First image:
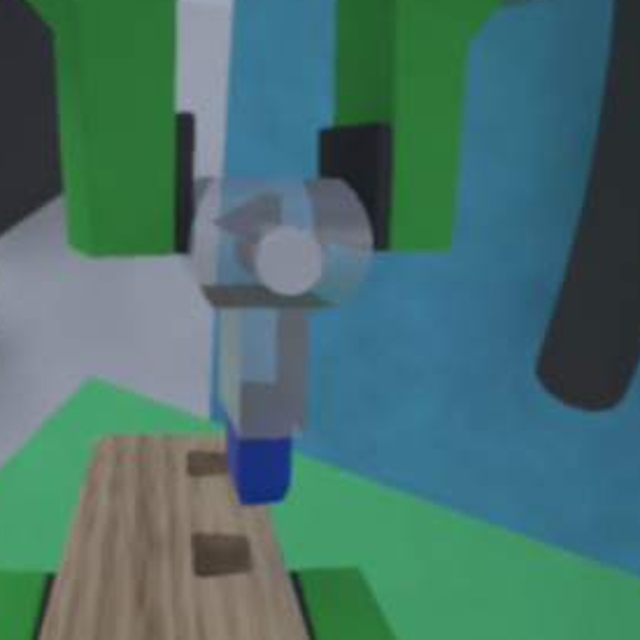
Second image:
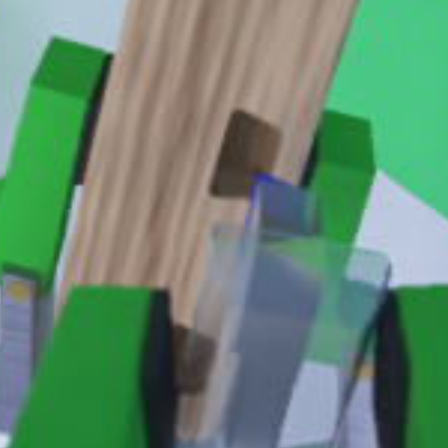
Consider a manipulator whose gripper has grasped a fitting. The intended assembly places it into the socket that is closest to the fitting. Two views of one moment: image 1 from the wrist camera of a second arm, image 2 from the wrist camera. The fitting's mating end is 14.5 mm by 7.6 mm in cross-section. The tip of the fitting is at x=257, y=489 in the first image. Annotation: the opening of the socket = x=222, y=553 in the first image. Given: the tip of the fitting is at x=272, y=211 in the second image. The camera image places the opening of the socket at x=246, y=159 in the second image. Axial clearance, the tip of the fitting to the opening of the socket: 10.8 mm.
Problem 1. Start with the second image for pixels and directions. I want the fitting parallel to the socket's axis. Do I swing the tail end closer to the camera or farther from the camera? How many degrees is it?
closer, 1°
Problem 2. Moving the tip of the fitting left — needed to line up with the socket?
yes
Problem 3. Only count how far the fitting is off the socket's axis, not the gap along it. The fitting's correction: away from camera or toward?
Toward the camera.
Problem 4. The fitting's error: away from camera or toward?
Away from the camera.
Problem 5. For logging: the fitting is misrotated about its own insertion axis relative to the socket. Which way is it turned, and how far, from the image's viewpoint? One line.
counterclockwise 3 degrees
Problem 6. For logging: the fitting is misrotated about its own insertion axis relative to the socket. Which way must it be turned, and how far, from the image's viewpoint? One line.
clockwise 3 degrees
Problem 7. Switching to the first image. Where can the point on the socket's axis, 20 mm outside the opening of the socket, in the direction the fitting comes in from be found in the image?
x=223, y=423
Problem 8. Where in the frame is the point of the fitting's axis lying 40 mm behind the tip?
x=262, y=200
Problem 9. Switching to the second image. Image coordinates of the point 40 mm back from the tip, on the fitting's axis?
x=274, y=378
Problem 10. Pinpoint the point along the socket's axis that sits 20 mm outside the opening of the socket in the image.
x=245, y=221
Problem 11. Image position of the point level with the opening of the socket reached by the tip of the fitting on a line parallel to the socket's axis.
x=272, y=178
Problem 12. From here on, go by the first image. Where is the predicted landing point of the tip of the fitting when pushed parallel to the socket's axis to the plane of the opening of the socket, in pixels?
x=255, y=559
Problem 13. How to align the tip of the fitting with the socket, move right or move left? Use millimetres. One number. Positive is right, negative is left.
-4.9
